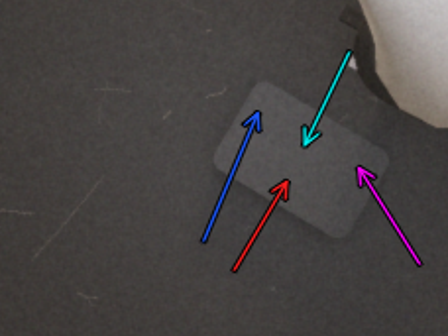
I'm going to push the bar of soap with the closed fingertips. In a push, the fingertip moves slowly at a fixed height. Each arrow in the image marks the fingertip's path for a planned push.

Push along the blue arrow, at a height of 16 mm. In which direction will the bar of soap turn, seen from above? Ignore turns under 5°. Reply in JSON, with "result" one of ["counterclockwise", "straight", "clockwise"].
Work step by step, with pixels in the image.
The push goes from [203, 241] to [257, 113].
In the image, it goes mostly up.
The center of mass is at [300, 159].
The push's line passes left of the center of mass.
Pushing up, left of the center of mass, turns it clockwise.
Answer: {"result": "clockwise"}
